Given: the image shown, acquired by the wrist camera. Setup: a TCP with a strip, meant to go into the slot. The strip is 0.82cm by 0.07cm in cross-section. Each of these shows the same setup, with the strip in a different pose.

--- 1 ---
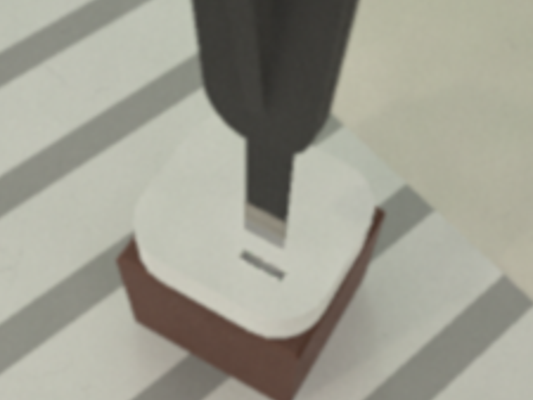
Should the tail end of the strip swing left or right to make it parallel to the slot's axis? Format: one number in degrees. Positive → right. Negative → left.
0
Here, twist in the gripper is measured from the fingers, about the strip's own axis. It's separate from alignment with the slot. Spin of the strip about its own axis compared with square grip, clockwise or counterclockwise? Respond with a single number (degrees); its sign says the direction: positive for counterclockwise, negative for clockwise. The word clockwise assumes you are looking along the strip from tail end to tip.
0
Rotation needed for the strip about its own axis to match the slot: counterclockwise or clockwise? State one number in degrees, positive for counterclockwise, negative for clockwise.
0
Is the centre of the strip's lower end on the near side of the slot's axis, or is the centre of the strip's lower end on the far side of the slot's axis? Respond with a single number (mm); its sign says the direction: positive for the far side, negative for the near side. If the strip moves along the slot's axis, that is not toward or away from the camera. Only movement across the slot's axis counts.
0
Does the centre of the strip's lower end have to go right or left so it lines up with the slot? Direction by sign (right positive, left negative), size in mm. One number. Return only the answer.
0

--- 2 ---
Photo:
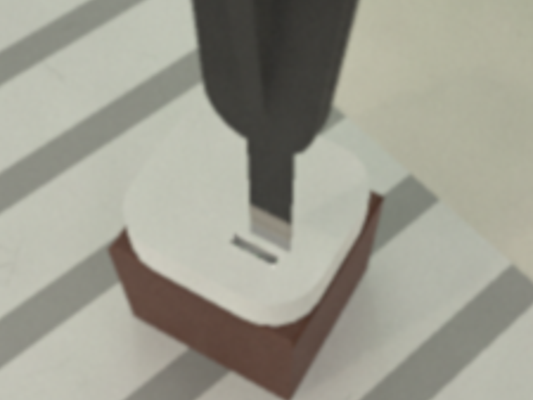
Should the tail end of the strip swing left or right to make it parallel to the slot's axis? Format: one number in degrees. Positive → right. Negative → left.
0
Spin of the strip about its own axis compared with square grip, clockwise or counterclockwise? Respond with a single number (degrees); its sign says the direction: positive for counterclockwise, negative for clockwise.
0
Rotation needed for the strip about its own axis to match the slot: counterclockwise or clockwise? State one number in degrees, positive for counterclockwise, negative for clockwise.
0
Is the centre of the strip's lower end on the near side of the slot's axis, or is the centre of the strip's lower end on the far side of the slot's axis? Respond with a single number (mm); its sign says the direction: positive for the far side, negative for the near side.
-2
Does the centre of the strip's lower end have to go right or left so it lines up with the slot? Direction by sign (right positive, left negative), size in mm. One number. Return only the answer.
-3

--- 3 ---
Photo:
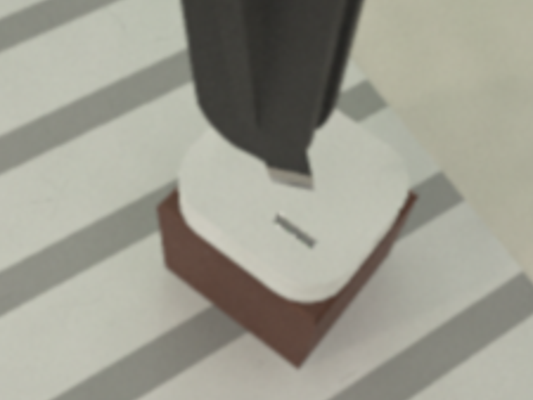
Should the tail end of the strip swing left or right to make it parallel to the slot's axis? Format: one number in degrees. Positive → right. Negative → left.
+7
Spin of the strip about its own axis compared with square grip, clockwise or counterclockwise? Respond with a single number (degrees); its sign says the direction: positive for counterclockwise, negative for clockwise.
+16
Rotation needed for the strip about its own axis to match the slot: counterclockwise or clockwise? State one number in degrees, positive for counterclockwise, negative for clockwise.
-24
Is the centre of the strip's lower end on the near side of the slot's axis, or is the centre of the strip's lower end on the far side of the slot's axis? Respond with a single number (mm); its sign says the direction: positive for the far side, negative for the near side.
+1
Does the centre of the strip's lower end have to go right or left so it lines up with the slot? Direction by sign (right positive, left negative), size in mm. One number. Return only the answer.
+2

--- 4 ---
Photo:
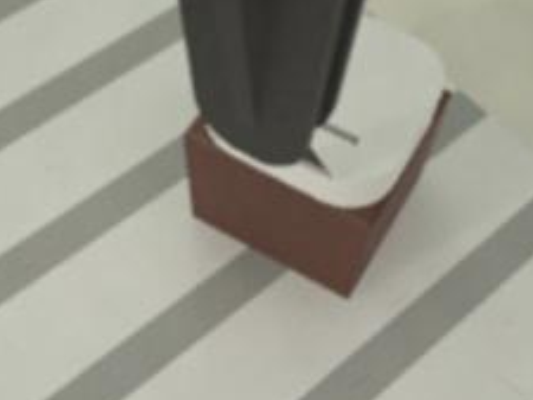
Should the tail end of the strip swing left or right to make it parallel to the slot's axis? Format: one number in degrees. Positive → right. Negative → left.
+10
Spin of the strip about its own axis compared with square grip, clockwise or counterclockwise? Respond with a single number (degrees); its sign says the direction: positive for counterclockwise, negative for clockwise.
0
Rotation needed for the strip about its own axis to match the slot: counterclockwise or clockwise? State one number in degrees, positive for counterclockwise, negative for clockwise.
0
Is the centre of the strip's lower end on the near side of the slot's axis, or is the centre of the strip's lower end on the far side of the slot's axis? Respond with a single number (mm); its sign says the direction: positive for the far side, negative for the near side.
-10
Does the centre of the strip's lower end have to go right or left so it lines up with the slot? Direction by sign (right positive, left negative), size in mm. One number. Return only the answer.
+3
